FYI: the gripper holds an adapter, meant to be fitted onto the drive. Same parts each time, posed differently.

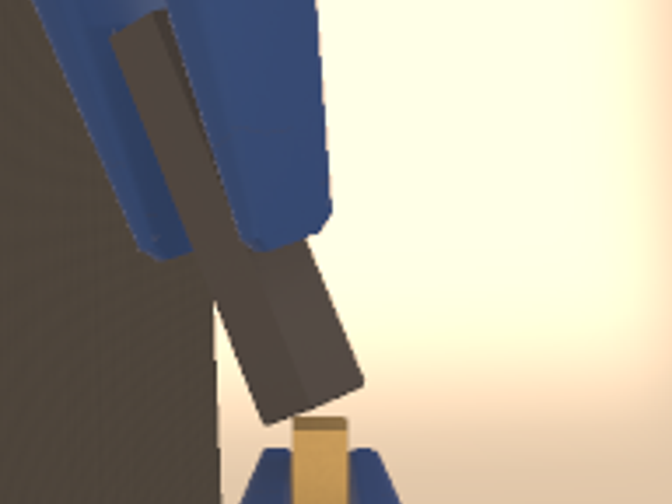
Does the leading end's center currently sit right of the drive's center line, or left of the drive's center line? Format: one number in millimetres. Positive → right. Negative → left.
-0.5
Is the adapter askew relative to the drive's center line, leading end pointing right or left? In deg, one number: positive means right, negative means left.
22.4
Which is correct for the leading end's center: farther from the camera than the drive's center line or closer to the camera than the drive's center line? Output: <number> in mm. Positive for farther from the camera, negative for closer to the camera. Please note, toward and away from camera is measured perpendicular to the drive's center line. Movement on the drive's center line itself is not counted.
-2.9
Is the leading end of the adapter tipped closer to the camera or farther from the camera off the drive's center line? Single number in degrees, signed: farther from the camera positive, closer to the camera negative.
-10.5

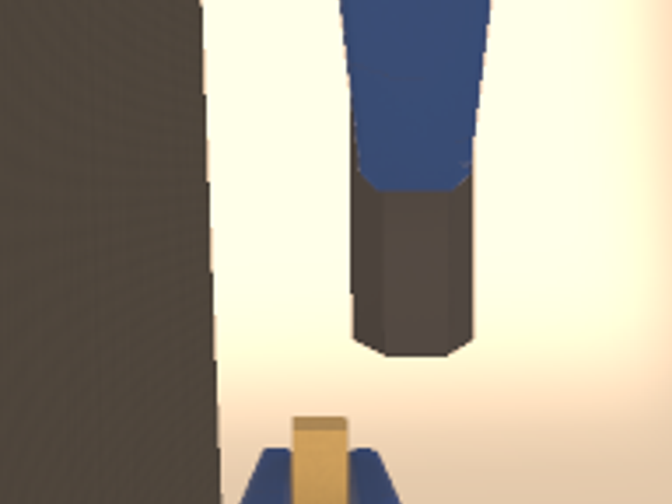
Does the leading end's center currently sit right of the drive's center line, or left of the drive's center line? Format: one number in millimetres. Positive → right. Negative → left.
10.6
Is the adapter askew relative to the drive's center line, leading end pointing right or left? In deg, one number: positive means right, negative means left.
0.1
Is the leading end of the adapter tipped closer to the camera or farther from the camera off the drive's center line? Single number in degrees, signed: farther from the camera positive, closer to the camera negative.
5.8

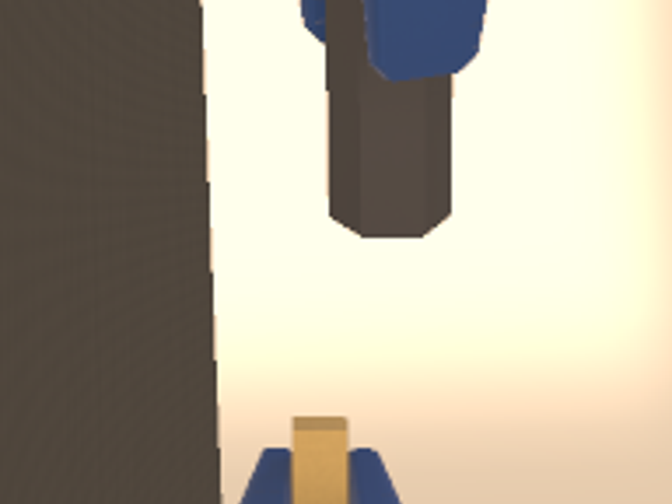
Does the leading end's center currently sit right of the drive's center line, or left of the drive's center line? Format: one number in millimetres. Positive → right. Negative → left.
8.1
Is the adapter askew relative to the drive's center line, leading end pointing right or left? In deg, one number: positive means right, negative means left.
0.3
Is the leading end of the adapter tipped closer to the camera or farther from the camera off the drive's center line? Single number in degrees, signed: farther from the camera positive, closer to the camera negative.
15.2

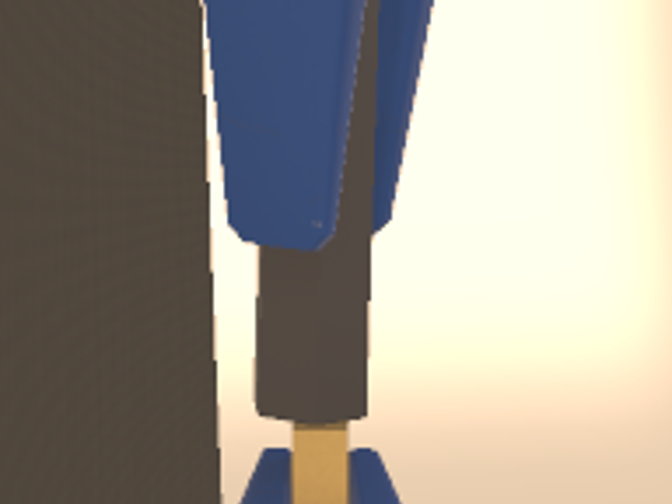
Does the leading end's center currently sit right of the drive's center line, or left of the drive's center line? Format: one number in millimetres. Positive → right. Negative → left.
-1.3
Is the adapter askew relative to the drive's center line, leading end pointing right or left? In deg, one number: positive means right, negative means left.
-2.0
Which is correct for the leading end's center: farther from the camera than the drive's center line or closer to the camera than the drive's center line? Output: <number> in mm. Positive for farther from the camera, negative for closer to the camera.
-3.2
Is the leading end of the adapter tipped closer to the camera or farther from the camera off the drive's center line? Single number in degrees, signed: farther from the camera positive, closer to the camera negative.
0.7

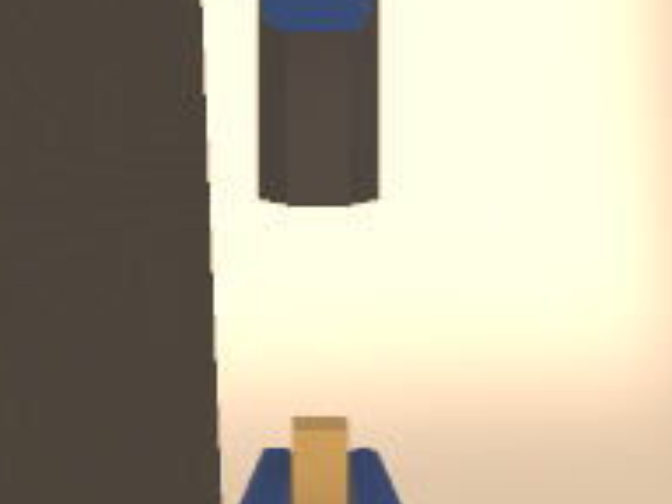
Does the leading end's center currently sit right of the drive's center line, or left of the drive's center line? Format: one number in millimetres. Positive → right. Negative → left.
0.0
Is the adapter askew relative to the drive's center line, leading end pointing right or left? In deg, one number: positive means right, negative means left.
0.0
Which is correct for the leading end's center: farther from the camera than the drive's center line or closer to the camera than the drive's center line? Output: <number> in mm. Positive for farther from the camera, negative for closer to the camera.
0.0
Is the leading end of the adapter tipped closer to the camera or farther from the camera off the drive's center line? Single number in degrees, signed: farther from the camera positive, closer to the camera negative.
0.0
